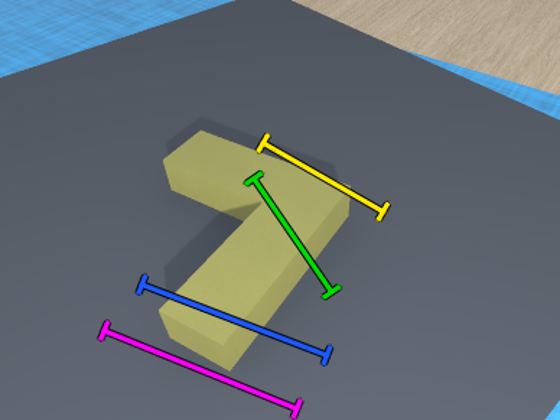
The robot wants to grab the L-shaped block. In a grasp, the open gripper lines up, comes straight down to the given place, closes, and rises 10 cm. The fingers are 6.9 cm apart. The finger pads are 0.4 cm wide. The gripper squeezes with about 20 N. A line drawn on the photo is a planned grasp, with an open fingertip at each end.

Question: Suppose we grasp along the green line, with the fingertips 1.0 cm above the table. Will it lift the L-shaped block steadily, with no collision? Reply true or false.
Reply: false
